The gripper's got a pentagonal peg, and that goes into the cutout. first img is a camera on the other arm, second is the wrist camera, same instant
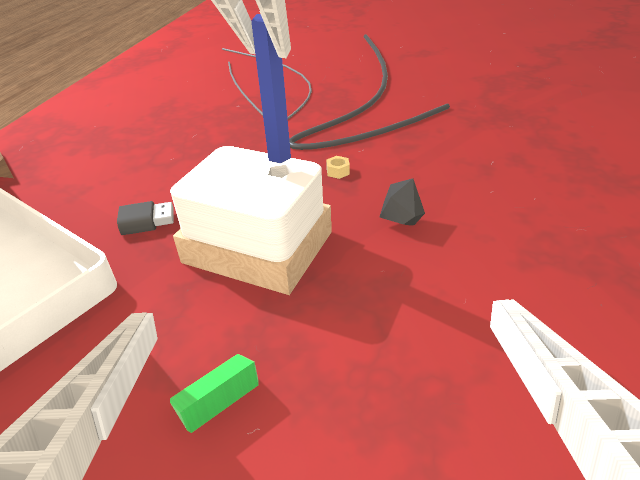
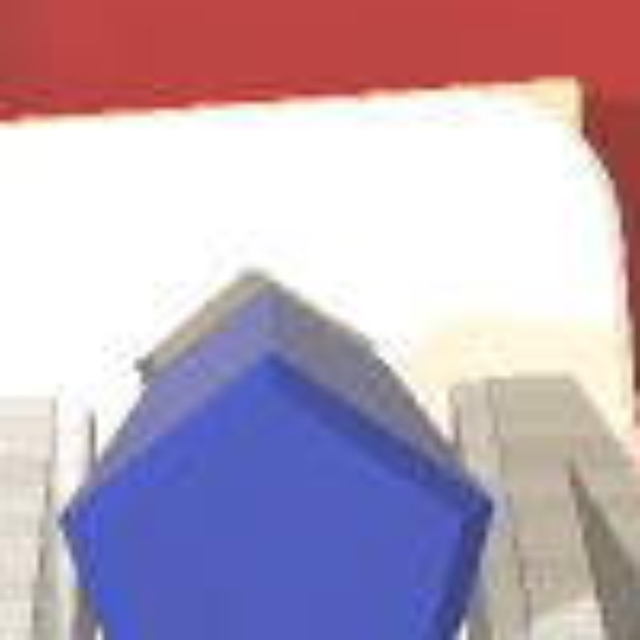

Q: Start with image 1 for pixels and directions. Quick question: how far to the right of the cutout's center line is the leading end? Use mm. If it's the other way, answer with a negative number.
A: +0.6
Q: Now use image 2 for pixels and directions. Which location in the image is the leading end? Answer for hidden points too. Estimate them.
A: [273, 404]
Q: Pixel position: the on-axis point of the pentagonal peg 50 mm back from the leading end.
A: [276, 501]
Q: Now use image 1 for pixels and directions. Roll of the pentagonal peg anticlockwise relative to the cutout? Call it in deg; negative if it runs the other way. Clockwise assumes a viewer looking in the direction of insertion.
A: -2
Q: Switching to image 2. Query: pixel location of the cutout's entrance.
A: [261, 396]
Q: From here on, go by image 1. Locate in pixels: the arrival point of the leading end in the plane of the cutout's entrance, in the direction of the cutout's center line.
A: [280, 171]
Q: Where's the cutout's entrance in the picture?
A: [279, 171]
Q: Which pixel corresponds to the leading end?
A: [279, 158]
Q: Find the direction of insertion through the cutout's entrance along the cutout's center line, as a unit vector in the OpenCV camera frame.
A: [0.04, 0.77, 0.64]
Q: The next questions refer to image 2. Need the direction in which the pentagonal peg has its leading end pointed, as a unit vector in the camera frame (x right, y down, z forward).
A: [0.00, 0.07, 1.00]
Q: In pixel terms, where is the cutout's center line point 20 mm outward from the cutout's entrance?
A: [260, 424]
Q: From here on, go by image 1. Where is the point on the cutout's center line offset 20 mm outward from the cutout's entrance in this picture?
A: [276, 138]
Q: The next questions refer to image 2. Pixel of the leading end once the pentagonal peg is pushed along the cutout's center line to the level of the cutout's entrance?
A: [272, 394]
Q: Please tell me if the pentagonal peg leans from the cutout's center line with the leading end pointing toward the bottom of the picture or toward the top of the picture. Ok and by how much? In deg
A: 0°
